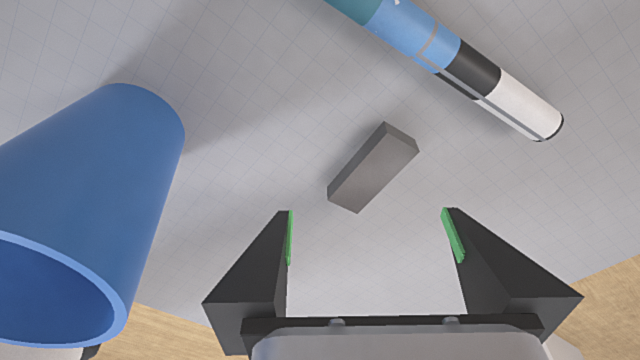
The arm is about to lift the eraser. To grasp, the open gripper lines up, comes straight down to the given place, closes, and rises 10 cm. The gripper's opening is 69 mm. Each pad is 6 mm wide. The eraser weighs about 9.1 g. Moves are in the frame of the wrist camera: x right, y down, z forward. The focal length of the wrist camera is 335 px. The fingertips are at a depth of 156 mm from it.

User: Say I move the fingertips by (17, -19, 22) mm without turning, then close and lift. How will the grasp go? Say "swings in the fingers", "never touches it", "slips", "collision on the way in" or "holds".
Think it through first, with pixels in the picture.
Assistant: Open fingertips: (328, 174) and (458, 171)
Their height above the table: 5 mm
Way in: clear.
The fingers overlap it by 6 mm from their tips.
Width at the pads: 22 mm
Once gripped, the pads press on it about 10° from head-on.
Weight: about 9.1 g
Center of mass: (369, 170), 3 mm horizontally from the middle of where it's gripped
The pads can hold that.
Answer: holds

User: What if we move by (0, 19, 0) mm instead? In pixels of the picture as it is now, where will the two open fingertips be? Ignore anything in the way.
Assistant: (293, 255) and (441, 253)

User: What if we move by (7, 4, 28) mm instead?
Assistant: (310, 217) and (436, 214)
